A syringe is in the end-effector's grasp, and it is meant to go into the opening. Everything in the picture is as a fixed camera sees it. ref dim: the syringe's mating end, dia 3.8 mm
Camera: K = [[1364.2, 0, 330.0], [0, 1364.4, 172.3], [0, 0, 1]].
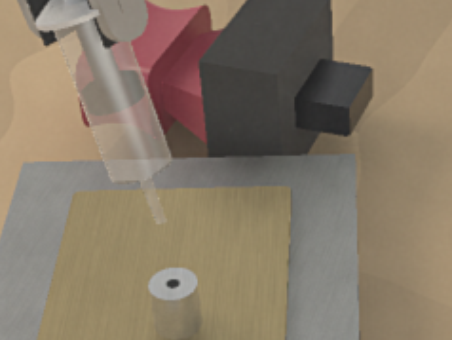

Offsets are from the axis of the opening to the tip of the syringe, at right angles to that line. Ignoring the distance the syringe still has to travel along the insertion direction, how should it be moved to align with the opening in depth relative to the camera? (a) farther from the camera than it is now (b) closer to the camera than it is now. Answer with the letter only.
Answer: b
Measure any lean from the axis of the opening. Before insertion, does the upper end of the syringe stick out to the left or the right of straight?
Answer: left
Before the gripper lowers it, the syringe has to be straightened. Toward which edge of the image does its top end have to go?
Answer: Right
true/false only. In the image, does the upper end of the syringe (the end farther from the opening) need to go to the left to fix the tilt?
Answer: false
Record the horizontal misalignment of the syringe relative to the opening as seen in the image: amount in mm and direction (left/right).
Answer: 0.9 mm left
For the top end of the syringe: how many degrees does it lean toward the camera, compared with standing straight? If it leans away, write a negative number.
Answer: -14°
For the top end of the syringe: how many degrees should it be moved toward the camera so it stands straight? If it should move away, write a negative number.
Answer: +14°
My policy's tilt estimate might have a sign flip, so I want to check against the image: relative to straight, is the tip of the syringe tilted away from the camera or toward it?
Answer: The tip is tilted toward the camera.
